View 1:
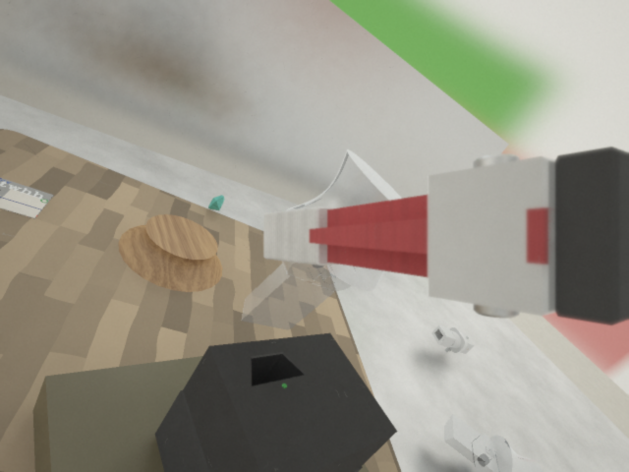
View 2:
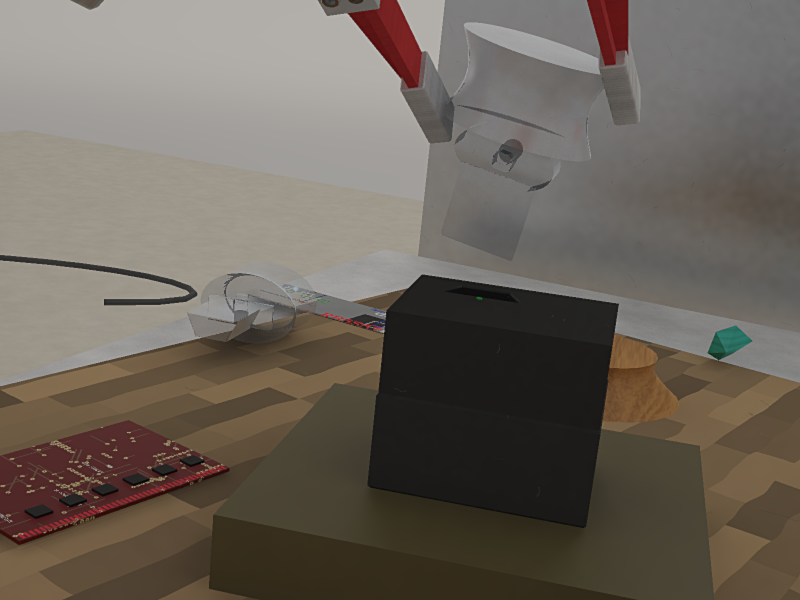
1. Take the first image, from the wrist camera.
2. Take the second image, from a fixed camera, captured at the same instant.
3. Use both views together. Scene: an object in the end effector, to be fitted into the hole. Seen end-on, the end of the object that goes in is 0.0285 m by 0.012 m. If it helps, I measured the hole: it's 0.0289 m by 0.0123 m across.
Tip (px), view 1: (262, 314)
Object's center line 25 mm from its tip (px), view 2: (499, 181)
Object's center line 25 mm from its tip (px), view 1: (301, 279)
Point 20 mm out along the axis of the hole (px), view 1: (296, 335)
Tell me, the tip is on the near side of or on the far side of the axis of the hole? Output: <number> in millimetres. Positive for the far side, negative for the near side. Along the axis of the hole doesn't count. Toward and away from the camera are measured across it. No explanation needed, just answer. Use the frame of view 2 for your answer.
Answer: 17.8
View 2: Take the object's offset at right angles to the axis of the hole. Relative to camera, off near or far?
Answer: Far
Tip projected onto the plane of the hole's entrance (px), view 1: (247, 336)
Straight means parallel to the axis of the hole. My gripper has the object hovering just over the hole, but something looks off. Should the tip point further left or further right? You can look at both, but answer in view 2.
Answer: Further right.
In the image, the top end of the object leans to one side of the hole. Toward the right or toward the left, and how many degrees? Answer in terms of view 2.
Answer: Toward the right, 9.9°
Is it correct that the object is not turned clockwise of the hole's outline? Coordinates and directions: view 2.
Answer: No
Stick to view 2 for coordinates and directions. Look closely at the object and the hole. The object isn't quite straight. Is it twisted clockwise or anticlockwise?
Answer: clockwise
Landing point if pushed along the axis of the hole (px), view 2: (475, 280)
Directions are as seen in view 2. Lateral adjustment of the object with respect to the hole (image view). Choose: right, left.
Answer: Right
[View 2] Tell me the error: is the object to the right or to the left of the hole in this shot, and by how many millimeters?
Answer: To the left, 3.3 millimeters
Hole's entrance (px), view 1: (274, 366)
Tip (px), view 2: (480, 243)
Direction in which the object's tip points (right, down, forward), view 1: [-0.70, 0.65, 0.31]
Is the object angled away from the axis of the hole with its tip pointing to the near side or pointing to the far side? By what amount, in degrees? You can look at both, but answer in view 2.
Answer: Far side, 9.6°
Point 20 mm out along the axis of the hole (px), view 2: (490, 238)
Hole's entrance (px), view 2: (483, 292)
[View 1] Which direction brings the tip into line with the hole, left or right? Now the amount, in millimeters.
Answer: Right, 17.0 mm
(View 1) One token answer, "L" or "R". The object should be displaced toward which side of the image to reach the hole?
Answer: R
